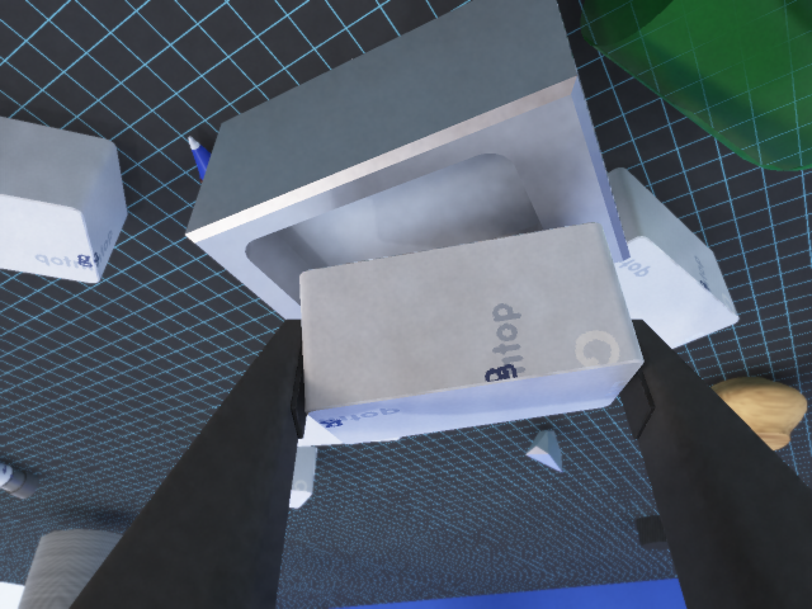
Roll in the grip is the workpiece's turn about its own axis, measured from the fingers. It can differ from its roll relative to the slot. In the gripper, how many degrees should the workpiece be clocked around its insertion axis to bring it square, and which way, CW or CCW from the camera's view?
7° CW
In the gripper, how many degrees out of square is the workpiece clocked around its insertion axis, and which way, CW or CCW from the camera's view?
7° CCW
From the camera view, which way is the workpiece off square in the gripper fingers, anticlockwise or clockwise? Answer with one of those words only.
anticlockwise
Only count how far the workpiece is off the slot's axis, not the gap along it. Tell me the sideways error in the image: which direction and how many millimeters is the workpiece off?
Right, 10.8 mm
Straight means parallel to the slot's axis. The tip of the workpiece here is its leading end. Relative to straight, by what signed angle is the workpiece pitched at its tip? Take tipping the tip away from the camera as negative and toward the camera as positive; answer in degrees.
+11°
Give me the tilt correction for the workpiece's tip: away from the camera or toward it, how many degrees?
Away from the camera, 11°
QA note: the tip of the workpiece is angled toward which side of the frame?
Left
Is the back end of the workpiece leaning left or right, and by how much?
Right, 7°
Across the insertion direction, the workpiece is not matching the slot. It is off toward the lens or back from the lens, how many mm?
Toward the lens, 4.3 mm.
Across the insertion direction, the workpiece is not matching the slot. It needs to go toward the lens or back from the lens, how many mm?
Back from the lens, 4.3 mm.
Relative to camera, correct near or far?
Far
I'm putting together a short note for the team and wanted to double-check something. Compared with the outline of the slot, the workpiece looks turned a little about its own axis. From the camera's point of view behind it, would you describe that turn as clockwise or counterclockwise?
Clockwise
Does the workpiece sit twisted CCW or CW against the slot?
It sits twisted 19° CW.
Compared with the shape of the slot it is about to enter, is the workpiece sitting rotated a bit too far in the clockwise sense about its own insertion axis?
Yes
